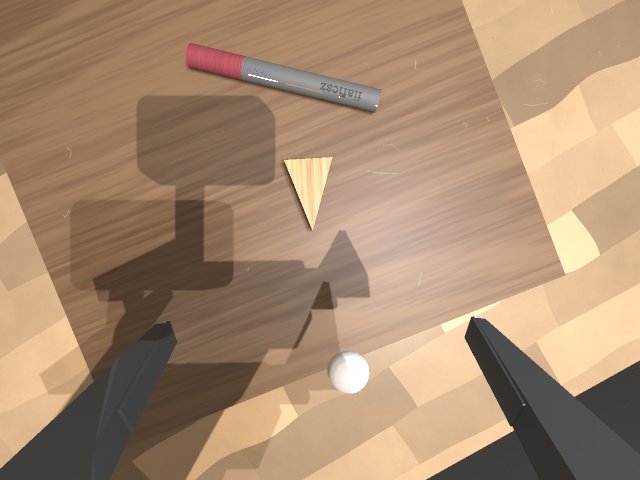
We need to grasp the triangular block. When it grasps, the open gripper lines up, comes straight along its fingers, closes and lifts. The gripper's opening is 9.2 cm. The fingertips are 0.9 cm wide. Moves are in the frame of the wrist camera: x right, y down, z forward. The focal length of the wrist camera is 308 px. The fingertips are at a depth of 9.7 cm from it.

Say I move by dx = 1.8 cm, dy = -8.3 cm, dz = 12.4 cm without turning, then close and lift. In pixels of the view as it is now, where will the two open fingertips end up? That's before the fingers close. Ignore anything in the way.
(281, 163) and (410, 161)

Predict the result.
It slips out of the fingers as they lift.

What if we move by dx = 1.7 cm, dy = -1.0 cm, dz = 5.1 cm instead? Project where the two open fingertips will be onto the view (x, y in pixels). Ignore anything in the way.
(259, 279) and (451, 276)

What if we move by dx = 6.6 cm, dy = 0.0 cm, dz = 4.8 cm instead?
(363, 300) and (558, 297)
